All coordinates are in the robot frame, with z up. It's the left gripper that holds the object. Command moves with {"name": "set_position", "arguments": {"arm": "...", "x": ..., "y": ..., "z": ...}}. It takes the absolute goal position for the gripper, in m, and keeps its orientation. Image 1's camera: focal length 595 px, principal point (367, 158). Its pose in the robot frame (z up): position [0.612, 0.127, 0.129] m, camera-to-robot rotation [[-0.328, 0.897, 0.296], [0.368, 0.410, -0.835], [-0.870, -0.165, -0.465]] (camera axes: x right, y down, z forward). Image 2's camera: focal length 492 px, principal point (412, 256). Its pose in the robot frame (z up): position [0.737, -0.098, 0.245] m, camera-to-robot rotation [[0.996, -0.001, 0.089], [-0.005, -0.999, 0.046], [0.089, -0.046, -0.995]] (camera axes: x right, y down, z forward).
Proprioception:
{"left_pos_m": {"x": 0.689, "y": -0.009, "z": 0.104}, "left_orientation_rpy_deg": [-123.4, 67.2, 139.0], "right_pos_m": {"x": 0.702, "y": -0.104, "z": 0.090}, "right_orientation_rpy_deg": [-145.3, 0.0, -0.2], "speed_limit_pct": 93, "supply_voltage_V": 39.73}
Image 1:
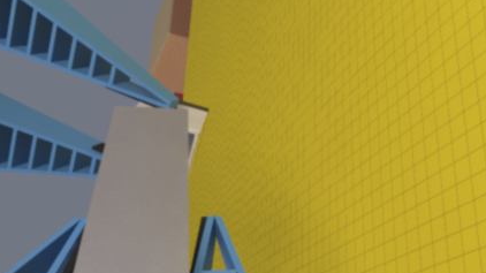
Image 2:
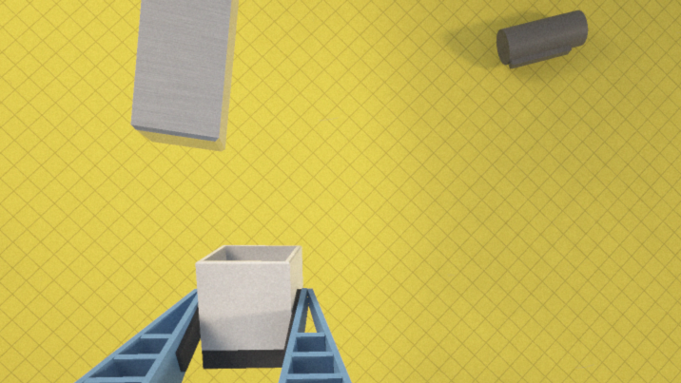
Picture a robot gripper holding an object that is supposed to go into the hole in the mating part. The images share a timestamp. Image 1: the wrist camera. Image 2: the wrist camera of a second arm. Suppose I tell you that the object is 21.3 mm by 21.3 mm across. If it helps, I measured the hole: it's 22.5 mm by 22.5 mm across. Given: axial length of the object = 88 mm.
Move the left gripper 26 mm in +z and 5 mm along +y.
{"name": "set_position", "arguments": {"arm": "left", "x": 0.689, "y": -0.004, "z": 0.130}}
